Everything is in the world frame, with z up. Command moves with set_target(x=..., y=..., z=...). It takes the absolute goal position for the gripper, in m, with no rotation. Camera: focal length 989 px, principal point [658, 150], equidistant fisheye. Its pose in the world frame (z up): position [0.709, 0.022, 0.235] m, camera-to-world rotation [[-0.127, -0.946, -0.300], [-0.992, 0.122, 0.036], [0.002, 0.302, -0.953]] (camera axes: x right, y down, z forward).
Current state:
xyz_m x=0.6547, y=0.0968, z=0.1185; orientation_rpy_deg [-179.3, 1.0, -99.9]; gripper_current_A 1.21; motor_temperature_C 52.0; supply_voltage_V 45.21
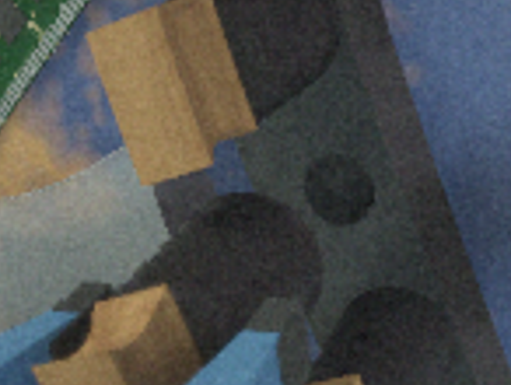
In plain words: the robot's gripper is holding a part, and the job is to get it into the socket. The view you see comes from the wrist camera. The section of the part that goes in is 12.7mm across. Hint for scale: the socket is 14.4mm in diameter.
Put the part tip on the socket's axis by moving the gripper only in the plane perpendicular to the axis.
set_target(x=0.6543, y=0.0920, z=0.1185)
